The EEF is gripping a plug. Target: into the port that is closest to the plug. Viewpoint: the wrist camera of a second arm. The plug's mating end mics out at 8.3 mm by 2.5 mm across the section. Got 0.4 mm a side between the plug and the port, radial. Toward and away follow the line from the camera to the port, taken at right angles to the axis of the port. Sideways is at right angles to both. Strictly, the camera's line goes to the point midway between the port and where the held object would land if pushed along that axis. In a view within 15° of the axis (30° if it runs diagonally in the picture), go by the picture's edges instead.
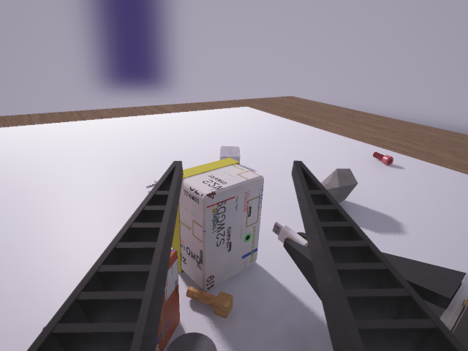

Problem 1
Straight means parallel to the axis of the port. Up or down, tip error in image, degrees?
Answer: Up 7°
